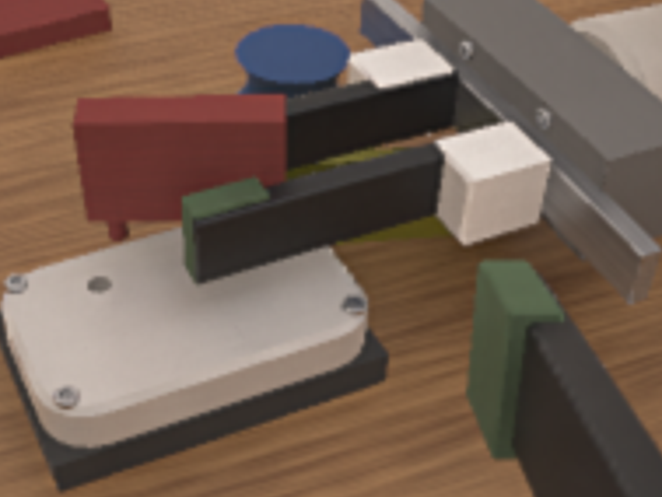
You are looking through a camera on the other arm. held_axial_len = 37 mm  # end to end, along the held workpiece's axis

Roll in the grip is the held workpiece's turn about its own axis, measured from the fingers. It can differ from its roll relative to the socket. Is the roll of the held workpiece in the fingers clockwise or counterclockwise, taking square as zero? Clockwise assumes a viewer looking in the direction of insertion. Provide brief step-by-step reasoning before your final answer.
Across its leading end, its midline runs from (109, 236) to (269, 235)
Square in the fingers, that would run from (113, 260) to (261, 212)
So it's rolled about 25° clockwise
Answer: clockwise

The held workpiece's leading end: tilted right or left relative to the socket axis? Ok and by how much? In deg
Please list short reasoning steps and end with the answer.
Leading end at (188, 235)
30 mm back along its center line: (181, 134)
If it were straight, that would be at (184, 130)
The difference has a component of 3.5 px left
At about 4.62 px/mm, that's 3.5 / 4.62 = 0.8 mm
Its rear end leans asin(0.8 / 30) = 2° that way, so its leading end points right
Answer: right, 2 deg

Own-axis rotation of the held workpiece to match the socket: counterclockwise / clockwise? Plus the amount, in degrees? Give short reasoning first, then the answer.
Across its leading end, its midline runs from (109, 236) to (269, 235)
Matched to the socket, that would run from (113, 260) to (261, 212)
So it's rolled about 25° clockwise
Answer: counterclockwise, 25 deg

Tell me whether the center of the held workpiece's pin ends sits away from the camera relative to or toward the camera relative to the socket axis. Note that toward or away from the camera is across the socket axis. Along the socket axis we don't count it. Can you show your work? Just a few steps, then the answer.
Leading end at (188, 235), socket at (164, 265)
Gap along the axis ≈ 6.3 mm
Pushed straight in, it lands at (189, 255)
Its miss has a component of 7.9 px away from the camera
Scale that way ≈ 2.78 px/mm
Offset = 7.9 / 2.78 = 2.8 mm
Answer: away

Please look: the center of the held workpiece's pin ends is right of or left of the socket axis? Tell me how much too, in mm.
right, 6.0 mm
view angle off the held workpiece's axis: 47 deg
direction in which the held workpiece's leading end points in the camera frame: [0.03, 0.66, 0.75]
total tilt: 3 deg
